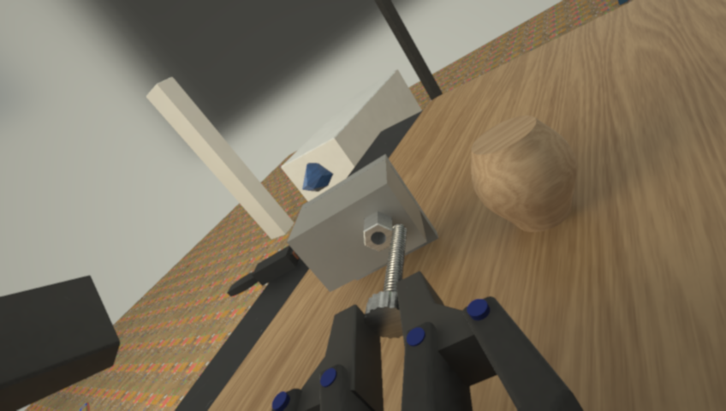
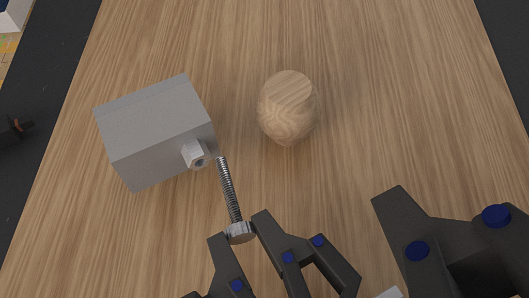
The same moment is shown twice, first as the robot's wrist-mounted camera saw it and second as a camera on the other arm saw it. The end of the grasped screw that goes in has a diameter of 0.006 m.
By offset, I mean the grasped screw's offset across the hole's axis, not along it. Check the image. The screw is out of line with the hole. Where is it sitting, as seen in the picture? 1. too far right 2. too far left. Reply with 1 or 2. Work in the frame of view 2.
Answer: 1
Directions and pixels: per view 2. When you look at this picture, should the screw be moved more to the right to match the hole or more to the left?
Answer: left
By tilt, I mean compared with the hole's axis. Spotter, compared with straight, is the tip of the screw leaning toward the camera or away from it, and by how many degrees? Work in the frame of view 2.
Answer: Toward the camera, 3°
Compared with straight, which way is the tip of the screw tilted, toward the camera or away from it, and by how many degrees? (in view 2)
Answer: Toward the camera, 3°
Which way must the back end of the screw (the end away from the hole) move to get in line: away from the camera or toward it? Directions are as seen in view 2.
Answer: Toward it
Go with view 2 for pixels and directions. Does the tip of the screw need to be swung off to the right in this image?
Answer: No.
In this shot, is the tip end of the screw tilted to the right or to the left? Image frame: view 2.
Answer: It's tilted to the right.
